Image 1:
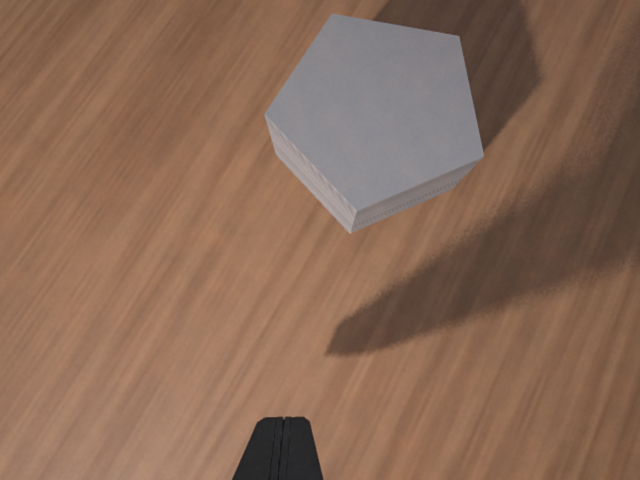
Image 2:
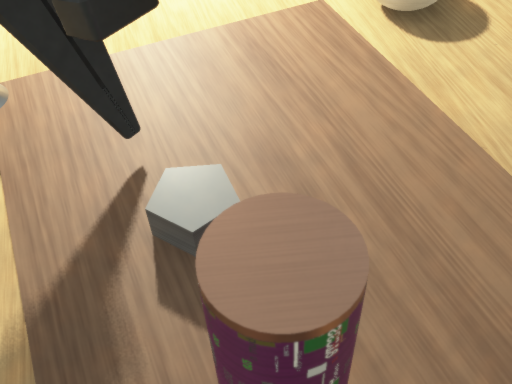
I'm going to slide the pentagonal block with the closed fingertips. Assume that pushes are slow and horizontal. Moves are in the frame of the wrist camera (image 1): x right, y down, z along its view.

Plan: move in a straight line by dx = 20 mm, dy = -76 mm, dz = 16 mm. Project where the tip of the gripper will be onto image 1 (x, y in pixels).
(359, 131)

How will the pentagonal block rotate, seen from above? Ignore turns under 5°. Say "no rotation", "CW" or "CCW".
no rotation

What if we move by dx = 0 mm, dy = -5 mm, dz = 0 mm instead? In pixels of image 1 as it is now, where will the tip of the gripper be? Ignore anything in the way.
(284, 401)
